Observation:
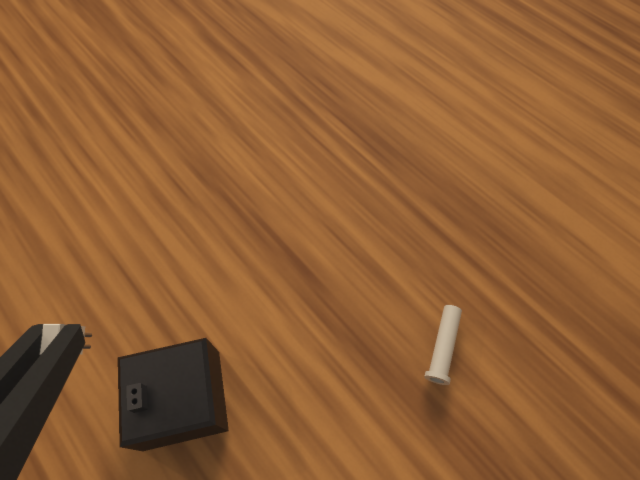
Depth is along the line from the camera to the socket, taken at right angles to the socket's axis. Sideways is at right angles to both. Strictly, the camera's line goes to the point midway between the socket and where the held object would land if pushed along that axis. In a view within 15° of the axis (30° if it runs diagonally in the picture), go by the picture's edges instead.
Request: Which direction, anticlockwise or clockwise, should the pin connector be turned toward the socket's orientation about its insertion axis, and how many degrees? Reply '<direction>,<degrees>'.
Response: anticlockwise,13
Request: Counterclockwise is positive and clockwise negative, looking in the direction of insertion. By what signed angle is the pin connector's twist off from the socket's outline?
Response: -13°
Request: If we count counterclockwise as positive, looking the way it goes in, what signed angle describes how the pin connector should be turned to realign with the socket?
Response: 13°
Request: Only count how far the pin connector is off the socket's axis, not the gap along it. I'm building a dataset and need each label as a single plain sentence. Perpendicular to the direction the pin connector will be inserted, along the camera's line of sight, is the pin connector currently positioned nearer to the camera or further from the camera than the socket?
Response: It is positioned further from the camera.
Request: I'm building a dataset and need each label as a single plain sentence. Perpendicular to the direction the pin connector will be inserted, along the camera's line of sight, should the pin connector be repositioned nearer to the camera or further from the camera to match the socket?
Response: It should be repositioned nearer to the camera.
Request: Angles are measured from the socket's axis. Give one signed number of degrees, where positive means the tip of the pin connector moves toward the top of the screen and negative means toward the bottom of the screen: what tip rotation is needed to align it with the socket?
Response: -12
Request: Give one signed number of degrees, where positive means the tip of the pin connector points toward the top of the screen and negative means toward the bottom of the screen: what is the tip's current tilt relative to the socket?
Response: 12
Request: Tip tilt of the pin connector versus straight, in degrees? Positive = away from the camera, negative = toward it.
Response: +8°
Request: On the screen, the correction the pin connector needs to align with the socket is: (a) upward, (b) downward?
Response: (b) downward
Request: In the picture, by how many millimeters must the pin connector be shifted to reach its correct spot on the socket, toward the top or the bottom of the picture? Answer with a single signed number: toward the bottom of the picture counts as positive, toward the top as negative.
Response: +8.9 mm
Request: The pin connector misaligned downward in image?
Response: No
